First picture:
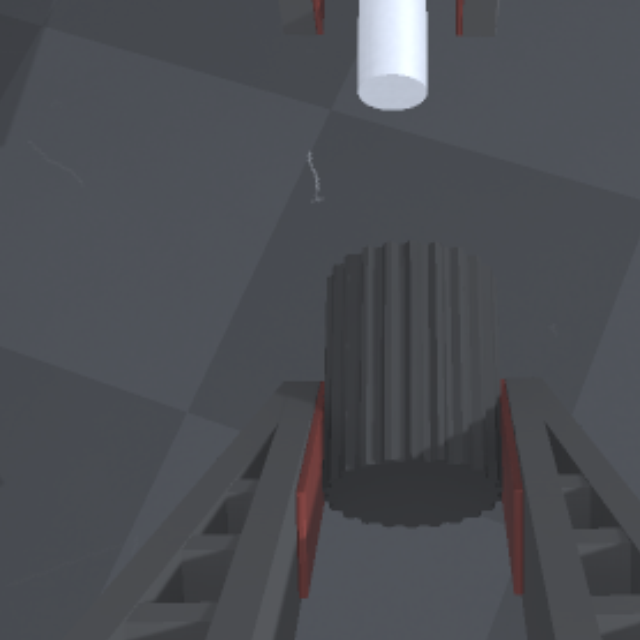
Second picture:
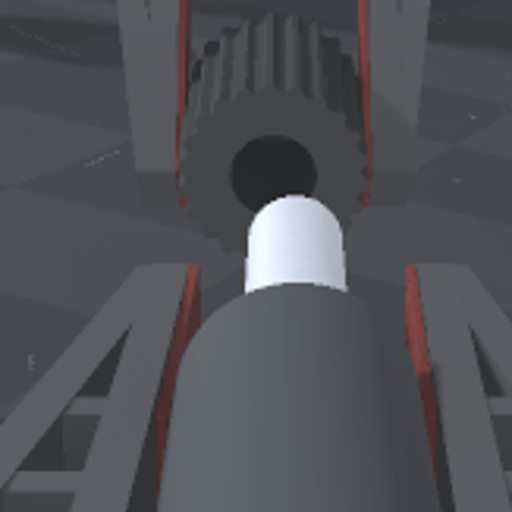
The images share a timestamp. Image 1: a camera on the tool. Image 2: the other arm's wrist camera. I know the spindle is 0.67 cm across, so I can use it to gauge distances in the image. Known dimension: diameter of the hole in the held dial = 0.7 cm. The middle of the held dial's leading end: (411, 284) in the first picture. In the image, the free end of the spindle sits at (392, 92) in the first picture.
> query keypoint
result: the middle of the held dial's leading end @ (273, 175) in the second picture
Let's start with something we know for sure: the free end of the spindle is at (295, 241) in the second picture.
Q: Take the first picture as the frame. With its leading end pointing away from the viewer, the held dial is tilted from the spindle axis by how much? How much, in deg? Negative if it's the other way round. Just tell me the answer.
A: 6.2
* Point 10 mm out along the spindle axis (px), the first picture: (392, 185)
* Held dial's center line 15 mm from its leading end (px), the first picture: (412, 435)
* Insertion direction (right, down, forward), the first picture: [-0.02, -0.92, 0.39]
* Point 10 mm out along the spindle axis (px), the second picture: (294, 204)
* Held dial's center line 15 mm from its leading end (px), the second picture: (274, 115)
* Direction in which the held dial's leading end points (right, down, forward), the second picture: [0.02, 0.33, -0.94]
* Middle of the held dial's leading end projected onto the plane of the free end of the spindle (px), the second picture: (271, 245)
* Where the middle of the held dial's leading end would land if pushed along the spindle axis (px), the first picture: (410, 93)
